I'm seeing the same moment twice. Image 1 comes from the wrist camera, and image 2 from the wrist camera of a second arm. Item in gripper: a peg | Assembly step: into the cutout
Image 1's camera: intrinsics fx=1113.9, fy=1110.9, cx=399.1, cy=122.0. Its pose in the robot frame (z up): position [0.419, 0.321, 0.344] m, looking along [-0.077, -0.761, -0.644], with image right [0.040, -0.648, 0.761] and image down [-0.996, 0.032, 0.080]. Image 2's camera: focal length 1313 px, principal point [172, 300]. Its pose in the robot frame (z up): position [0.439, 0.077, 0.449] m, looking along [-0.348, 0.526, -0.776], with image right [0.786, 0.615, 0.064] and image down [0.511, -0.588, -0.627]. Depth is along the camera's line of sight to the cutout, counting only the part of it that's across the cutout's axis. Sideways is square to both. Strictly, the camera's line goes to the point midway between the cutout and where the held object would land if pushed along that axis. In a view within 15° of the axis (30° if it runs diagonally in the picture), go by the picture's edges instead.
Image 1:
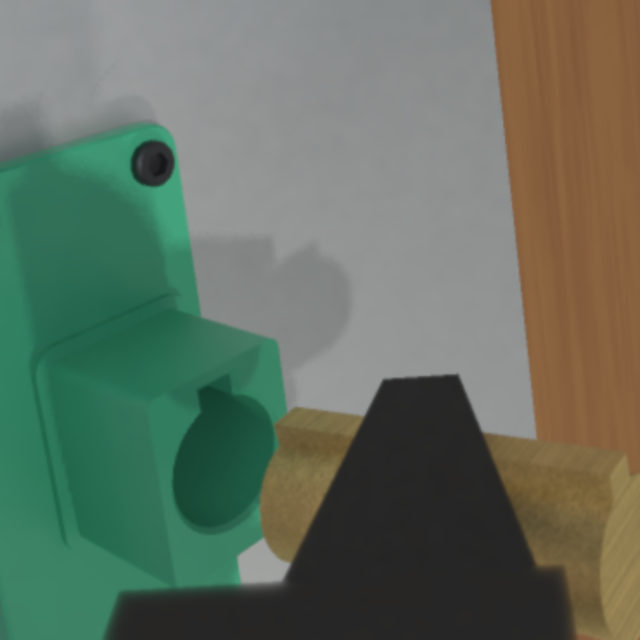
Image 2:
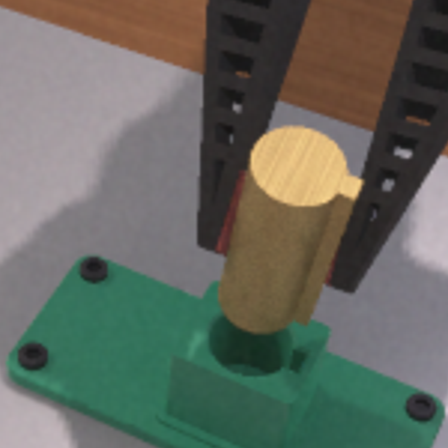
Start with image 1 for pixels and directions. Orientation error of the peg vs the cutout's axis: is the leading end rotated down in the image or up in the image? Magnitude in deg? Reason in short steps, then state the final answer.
Leading end at [304, 493]
30 mm back along its center line: [515, 534]
If it were straight, that would be at [500, 575]
The difference has a component of 43.6 px up in the image
At about 9.66 px/mm, that's 43.6 / 9.66 = 4.5 mm
Its back end leans asin(4.5 / 30) = 9° that way, so its leading end points down in the image
Answer: Down, 9°
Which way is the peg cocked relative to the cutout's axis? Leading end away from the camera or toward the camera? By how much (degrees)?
Toward, 1°
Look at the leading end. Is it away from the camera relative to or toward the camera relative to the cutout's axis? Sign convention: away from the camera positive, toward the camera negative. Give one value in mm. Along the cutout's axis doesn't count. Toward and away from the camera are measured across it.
0.0
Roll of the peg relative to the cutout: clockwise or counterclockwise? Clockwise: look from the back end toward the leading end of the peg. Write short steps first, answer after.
Across its leading end, its midline runs from [287, 424] to [321, 559]
Matched to the cutout, that would run from [290, 422] to [318, 562]
So it's rolled about 3° counterclockwise
Answer: Counterclockwise
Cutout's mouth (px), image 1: [229, 461]
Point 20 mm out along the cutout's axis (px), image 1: [338, 507]
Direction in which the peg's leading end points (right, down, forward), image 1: [-0.82, 0.04, 0.57]
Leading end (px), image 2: [259, 296]
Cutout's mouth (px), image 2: [251, 339]
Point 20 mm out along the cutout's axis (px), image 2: [263, 277]
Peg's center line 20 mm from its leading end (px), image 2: [275, 242]
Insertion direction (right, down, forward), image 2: [-0.06, 0.63, 0.78]
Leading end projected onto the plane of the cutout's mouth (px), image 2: [251, 339]
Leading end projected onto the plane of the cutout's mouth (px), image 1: [229, 461]
